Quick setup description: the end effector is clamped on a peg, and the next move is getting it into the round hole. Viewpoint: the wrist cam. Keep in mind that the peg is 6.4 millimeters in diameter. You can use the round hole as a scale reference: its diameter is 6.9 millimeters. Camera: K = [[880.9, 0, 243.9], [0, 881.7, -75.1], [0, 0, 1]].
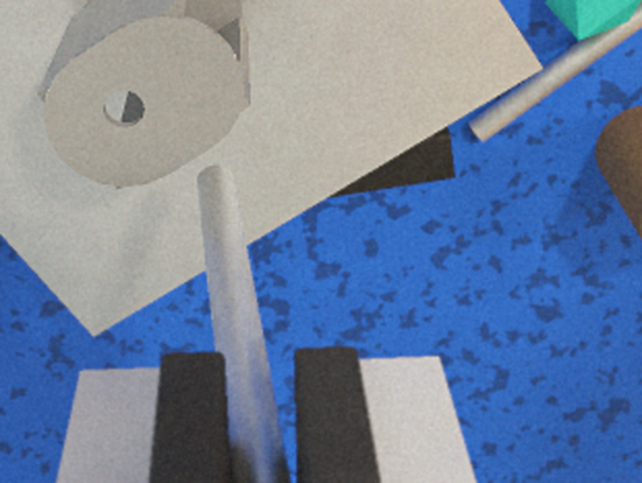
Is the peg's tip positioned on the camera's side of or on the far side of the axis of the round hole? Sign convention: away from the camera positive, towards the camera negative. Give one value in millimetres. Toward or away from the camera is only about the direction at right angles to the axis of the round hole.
10

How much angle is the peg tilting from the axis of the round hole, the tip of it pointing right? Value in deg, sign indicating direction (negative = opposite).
-6

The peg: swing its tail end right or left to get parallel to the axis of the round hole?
left

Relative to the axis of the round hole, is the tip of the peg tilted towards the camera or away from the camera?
away

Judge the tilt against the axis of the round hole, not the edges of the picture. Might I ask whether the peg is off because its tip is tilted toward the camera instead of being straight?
No

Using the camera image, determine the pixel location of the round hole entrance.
(124, 109)

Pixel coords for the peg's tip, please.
(215, 181)

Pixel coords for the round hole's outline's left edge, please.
(103, 106)

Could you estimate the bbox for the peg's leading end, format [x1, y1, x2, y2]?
[196, 165, 233, 198]

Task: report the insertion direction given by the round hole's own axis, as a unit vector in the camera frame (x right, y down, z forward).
[-0.01, -0.29, 0.96]

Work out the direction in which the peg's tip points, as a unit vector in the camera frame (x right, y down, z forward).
[-0.12, -0.27, 0.95]

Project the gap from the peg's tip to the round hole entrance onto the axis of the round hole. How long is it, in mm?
2 mm

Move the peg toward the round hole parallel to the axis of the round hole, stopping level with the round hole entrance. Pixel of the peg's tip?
(215, 174)

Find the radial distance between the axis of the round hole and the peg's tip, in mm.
20 mm
